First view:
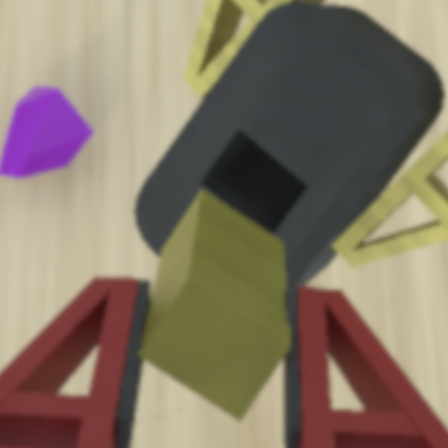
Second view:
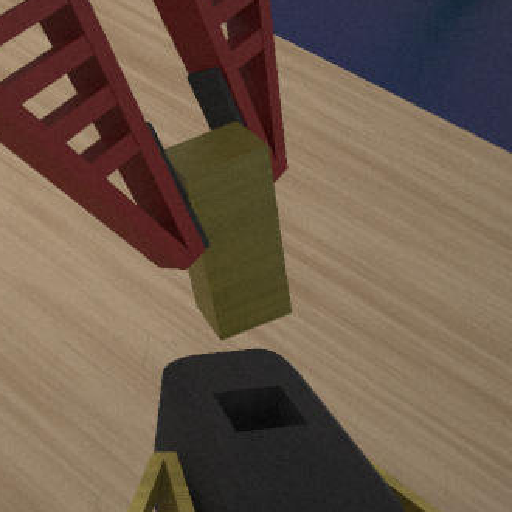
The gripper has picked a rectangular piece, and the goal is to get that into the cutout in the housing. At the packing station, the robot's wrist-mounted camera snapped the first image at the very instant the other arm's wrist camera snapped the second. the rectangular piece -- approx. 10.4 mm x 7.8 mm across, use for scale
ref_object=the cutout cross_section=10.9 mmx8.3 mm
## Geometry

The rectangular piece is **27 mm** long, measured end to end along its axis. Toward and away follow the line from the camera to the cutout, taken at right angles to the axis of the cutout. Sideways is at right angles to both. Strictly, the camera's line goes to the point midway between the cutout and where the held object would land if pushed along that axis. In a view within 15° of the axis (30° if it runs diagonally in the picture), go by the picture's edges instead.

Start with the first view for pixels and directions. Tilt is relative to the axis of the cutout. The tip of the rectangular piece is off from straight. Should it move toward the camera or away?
toward
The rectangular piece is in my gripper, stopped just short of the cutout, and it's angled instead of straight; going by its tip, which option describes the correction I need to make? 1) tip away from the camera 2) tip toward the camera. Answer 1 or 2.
2
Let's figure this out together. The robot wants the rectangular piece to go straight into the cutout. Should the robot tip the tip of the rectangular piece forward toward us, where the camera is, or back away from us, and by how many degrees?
Forward toward us, 11.2 degrees.
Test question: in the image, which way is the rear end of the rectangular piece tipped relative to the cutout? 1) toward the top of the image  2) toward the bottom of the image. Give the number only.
2
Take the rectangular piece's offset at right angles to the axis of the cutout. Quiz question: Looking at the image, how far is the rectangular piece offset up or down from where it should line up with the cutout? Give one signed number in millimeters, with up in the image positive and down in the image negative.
-4.5 mm
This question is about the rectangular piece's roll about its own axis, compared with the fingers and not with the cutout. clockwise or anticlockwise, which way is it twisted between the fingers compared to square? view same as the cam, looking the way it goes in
clockwise
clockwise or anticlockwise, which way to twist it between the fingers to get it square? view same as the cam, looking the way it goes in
anticlockwise
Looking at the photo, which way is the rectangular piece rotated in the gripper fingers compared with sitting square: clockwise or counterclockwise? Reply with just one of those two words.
clockwise
